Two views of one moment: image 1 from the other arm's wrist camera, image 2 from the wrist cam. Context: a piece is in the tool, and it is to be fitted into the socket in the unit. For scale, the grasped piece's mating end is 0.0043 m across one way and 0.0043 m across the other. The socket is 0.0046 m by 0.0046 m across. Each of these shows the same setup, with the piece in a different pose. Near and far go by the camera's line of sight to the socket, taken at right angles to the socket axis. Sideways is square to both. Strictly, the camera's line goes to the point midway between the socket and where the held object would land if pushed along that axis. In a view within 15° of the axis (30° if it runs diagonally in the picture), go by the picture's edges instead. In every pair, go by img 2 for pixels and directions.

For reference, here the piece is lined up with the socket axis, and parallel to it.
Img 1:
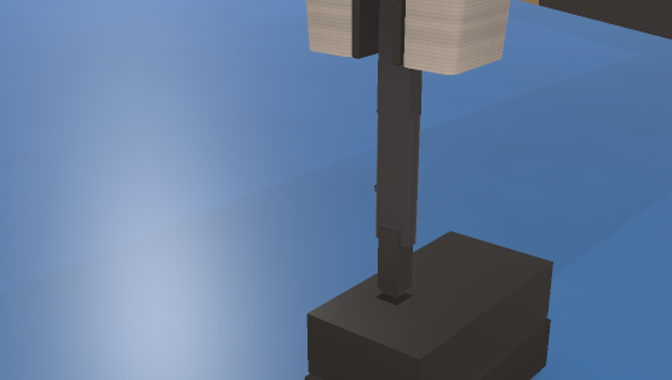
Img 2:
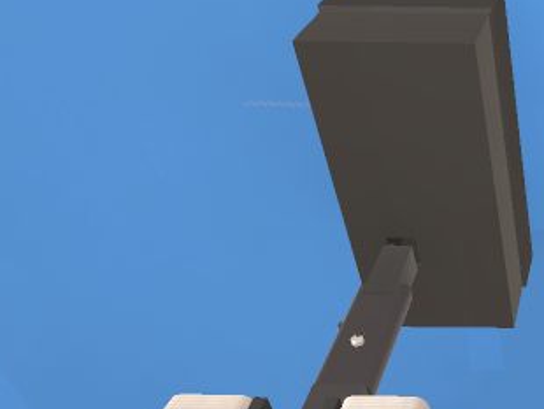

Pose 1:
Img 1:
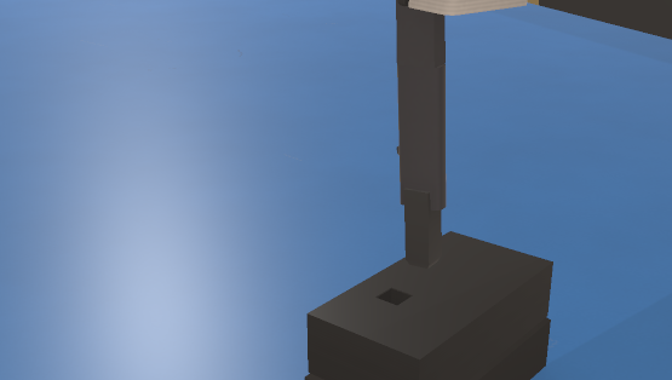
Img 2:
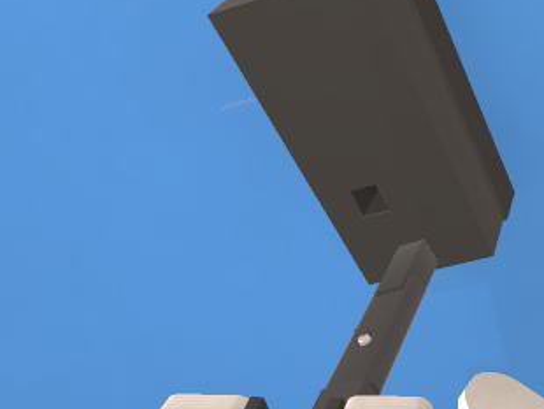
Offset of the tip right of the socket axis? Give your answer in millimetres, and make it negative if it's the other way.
9.8
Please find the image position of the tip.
(420, 251)

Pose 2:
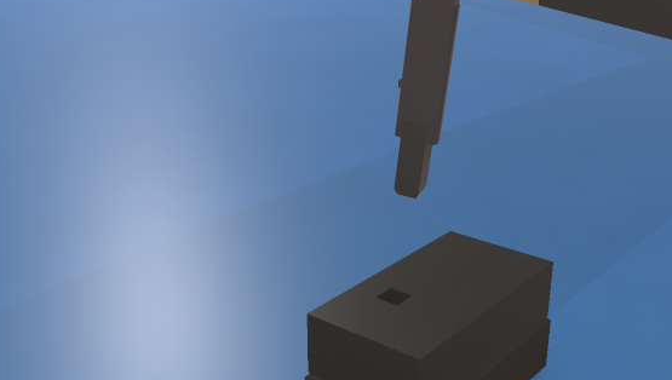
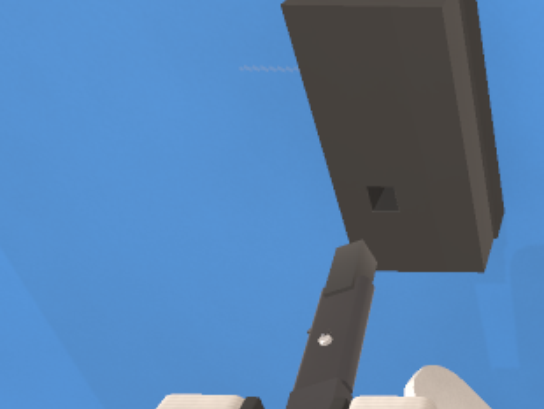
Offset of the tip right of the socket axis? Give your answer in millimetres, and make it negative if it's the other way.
0.1
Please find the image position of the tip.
(358, 251)

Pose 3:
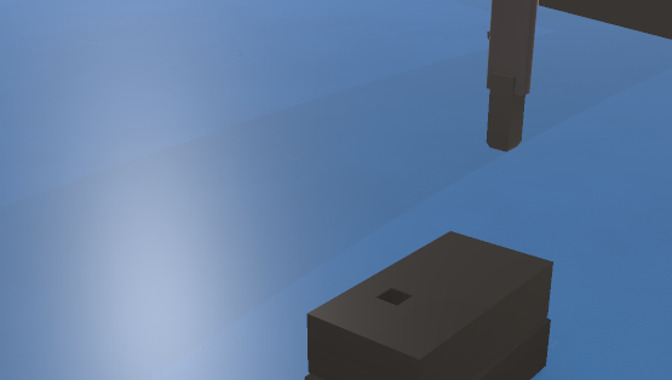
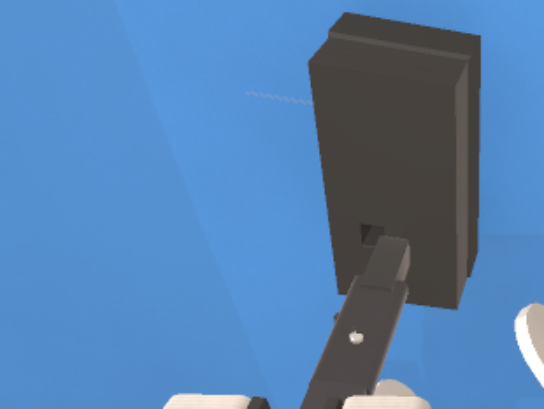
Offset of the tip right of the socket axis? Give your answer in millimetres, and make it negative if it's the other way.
4.0
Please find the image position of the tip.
(396, 246)

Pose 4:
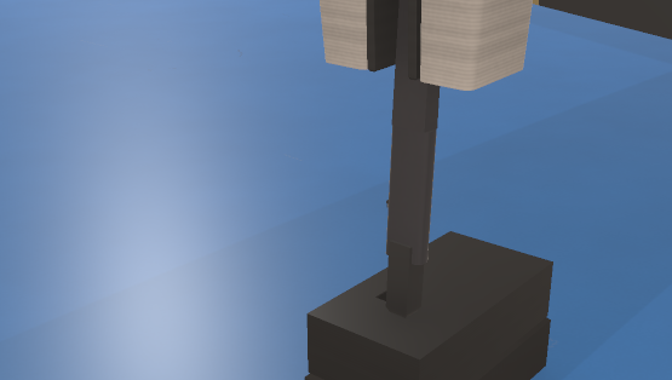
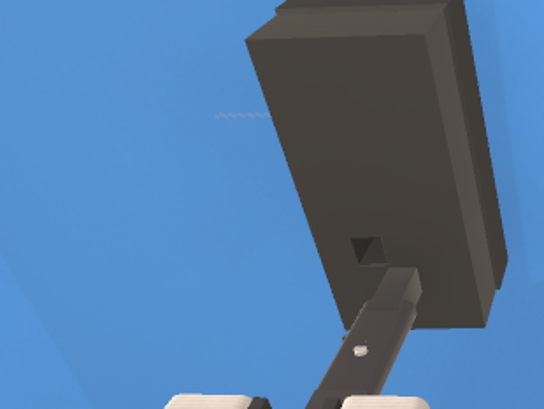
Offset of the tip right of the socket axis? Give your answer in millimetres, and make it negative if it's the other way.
6.6
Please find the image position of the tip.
(407, 276)

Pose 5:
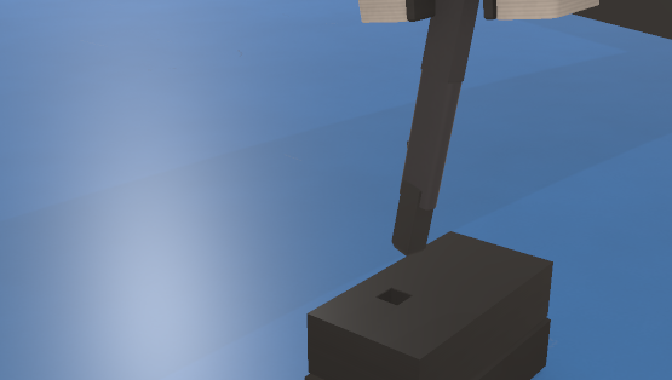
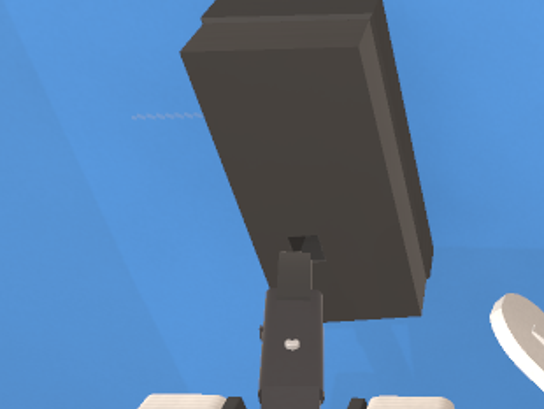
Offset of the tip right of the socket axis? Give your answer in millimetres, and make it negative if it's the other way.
-0.9
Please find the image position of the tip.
(295, 261)
